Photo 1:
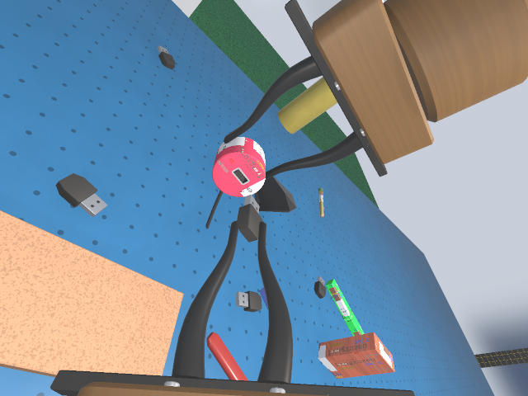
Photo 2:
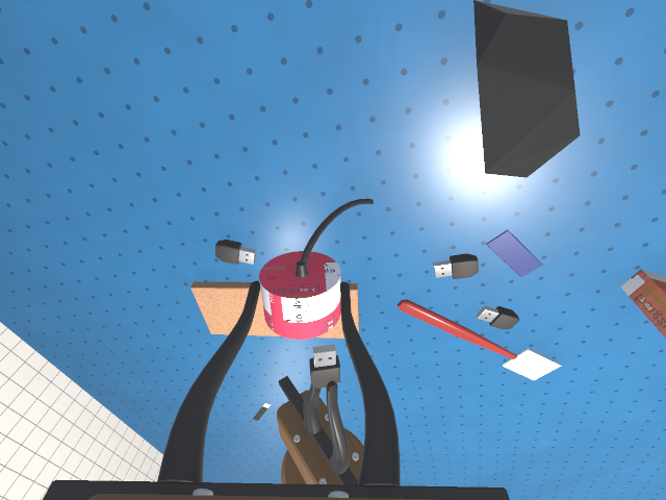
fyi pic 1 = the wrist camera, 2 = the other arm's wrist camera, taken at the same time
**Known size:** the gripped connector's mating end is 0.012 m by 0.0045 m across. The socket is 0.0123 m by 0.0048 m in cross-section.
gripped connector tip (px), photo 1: (252, 201)
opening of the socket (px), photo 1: (240, 176)
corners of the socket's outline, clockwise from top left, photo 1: (233, 171), (238, 168), (248, 180), (242, 183)
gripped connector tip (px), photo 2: (324, 348)
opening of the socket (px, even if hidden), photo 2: (304, 313)
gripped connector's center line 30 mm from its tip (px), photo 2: (325, 382)
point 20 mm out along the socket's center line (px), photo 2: (306, 341)
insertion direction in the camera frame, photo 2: [-0.01, -0.87, -0.50]
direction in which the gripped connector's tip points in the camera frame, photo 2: [-0.01, -0.83, -0.55]
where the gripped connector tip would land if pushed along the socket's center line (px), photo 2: (323, 318)
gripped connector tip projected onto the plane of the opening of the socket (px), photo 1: (253, 183)

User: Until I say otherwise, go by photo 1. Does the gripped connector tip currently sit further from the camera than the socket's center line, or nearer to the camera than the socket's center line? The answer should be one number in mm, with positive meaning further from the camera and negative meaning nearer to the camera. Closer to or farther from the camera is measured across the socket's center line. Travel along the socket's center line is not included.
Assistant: +5.1

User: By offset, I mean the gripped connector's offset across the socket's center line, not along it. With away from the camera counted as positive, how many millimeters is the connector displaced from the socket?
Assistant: 5.1 mm

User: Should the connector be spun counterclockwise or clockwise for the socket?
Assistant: Counterclockwise

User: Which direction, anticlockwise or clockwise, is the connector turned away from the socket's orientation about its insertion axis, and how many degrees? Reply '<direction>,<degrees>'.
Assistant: clockwise,5.2

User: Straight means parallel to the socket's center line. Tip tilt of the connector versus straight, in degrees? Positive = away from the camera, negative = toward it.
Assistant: -2.3°

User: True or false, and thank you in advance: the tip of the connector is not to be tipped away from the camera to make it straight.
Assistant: False

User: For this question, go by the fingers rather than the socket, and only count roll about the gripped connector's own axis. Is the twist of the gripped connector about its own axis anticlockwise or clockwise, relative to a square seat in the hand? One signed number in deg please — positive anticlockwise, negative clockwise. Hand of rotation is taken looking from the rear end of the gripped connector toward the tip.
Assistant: +26.3

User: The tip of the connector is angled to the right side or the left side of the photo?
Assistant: It is angled to the right side.

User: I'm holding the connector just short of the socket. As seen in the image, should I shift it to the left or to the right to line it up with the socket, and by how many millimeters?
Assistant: To the left, 9.4 mm

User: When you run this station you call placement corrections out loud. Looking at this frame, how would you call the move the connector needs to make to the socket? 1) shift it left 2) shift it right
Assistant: 1

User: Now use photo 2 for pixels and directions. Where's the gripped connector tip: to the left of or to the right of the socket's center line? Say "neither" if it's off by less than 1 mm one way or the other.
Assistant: right

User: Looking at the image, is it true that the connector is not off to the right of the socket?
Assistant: No
